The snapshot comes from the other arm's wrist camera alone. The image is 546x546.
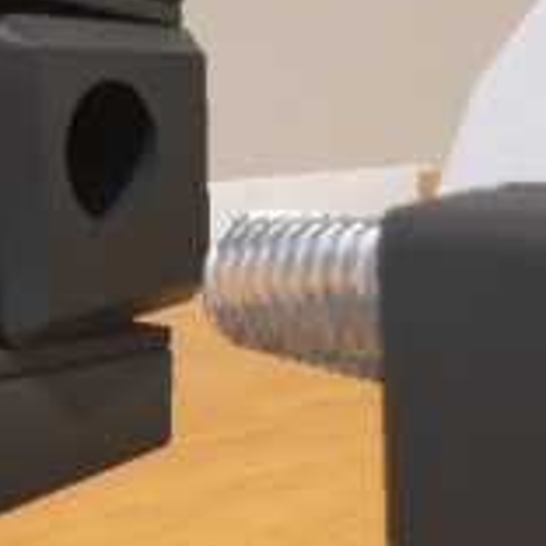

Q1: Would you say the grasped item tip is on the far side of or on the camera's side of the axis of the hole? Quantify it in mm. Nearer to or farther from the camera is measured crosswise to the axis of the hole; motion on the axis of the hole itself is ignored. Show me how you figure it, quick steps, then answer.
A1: Leading end at (255, 279), hole at (114, 152)
Gap along the axis ≈ 12.2 mm
Pushed straight in, it lands at (118, 266)
Its miss has a component of 10.6 px away from the camera
Scale that way ≈ 8.14 px/mm
Offset = 10.6 / 8.14 = 1.3 mm
=> 1.3 mm to the far side
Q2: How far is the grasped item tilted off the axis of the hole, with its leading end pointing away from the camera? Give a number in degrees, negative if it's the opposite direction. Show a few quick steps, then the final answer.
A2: If it were straight, the grasped item would be seen about 60° from end-on
It's seen about 40° from end-on
Its back end leans 60 - 40 = 20° towards the camera, so its leading end points away from the camera
=> 20
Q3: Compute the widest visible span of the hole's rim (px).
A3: 146
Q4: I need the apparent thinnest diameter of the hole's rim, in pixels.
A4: 91
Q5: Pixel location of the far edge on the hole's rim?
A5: (157, 158)
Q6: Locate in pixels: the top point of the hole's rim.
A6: (117, 79)
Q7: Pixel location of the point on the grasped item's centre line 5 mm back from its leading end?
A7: (304, 287)
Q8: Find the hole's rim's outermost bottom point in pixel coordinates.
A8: (110, 225)
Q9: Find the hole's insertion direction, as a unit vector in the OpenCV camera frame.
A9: [-0.78, -0.05, 0.63]
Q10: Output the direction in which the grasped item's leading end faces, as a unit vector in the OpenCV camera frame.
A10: [-0.52, -0.05, 0.85]
